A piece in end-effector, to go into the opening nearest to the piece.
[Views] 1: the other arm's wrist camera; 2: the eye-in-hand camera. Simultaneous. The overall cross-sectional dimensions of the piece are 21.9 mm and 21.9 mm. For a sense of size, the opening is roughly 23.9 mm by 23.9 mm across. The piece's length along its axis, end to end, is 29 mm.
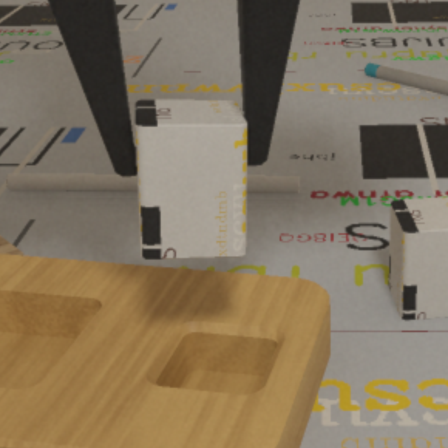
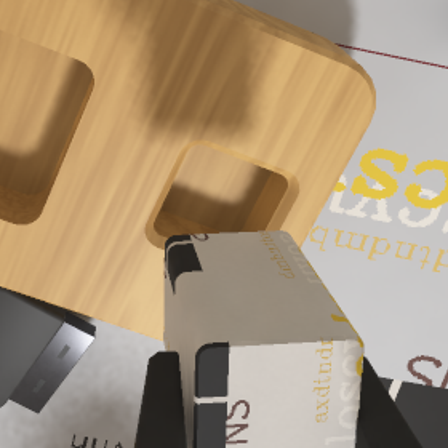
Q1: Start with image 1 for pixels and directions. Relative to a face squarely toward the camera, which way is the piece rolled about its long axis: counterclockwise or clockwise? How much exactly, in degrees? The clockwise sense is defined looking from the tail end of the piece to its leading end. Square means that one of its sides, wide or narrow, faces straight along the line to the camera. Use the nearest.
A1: counterclockwise, 3.1°

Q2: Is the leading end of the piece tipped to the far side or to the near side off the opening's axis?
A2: near side

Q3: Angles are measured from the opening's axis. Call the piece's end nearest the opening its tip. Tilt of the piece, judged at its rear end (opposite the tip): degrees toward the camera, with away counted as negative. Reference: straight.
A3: -4.6°

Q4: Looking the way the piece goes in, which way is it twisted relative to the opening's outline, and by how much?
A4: Counterclockwise, 22.1°

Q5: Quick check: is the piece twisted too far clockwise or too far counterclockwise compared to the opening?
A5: counterclockwise

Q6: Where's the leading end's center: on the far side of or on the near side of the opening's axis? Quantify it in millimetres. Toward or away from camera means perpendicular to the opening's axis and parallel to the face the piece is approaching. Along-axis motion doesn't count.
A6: far side, 1.8 mm

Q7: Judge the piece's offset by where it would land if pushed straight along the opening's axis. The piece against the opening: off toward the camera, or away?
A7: away

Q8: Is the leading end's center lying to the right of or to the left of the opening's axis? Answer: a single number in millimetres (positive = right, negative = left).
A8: -3.5

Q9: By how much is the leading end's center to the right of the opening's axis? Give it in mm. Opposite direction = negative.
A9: -3.5

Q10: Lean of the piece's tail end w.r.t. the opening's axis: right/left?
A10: right

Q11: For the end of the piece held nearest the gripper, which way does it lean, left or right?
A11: right

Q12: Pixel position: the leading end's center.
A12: [191, 240]

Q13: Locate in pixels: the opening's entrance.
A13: [218, 355]

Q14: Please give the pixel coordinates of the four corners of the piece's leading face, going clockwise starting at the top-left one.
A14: [141, 224], [234, 222], [244, 256], [142, 260]

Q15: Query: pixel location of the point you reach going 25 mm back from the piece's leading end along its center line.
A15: [189, 128]

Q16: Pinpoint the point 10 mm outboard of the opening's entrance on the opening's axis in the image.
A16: [214, 319]

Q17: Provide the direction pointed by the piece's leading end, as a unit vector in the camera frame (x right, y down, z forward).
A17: [-0.05, 0.91, 0.40]

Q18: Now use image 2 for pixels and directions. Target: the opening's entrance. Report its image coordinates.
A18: [221, 210]

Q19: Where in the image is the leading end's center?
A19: [226, 289]

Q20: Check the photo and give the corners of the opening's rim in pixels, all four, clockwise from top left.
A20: [193, 144], [295, 183], [247, 271], [149, 236]

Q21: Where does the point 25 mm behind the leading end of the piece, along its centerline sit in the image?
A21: [269, 395]

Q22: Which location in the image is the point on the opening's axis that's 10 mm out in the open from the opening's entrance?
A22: [228, 235]

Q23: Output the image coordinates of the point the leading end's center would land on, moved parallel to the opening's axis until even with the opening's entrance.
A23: [205, 202]

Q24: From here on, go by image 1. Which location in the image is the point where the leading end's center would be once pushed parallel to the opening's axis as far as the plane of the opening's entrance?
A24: [202, 352]

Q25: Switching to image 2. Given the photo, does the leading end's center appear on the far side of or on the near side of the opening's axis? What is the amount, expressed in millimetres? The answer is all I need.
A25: near side, 2.8 mm

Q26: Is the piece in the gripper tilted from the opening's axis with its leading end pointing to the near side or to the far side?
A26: far side

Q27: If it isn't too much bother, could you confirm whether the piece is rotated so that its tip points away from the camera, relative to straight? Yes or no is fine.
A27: Yes
